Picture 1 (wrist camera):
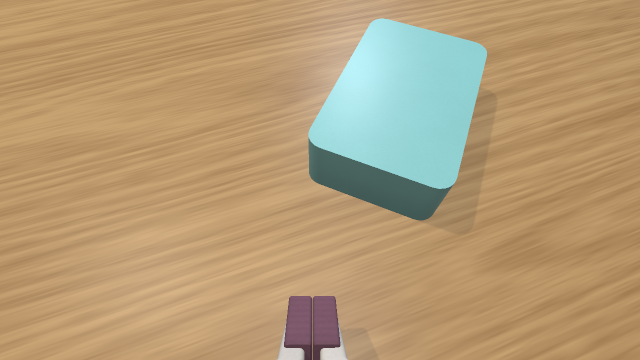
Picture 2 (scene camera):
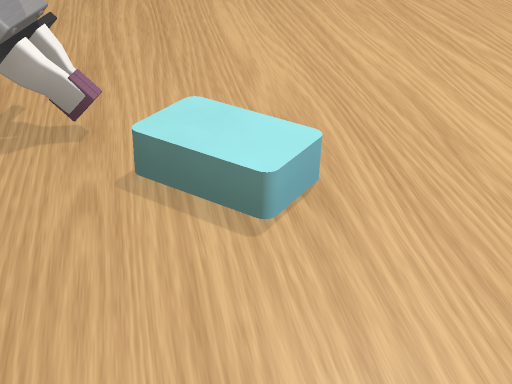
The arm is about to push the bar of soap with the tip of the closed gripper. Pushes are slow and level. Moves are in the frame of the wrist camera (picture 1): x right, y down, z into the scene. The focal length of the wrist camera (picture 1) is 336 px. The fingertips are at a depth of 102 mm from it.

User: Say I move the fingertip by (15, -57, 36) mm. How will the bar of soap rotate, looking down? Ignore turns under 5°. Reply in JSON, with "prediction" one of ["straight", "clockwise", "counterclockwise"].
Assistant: {"prediction": "clockwise"}
